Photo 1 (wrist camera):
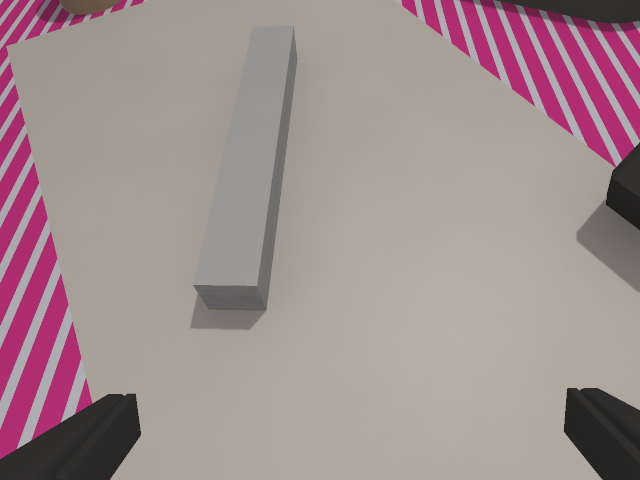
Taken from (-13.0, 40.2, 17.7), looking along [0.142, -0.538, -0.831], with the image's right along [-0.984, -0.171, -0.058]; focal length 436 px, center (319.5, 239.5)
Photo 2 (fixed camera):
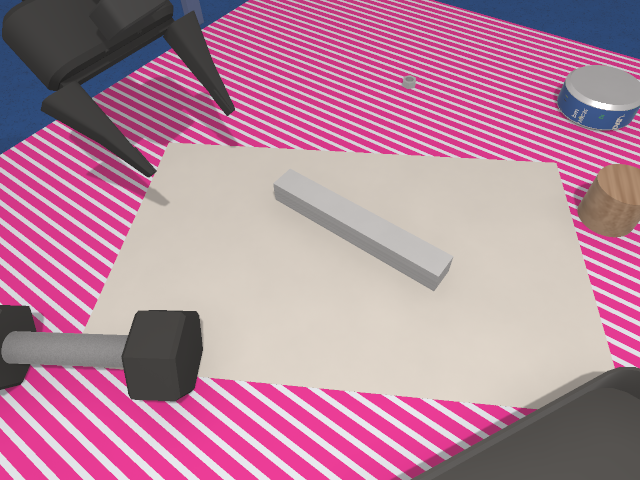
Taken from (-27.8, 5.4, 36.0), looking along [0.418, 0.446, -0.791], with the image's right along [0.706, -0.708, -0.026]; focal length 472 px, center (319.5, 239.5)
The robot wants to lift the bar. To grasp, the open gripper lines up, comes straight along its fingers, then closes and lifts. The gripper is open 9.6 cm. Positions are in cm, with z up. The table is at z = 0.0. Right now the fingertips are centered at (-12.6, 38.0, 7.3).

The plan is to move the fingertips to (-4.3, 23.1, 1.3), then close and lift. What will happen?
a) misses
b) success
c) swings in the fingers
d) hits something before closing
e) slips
b
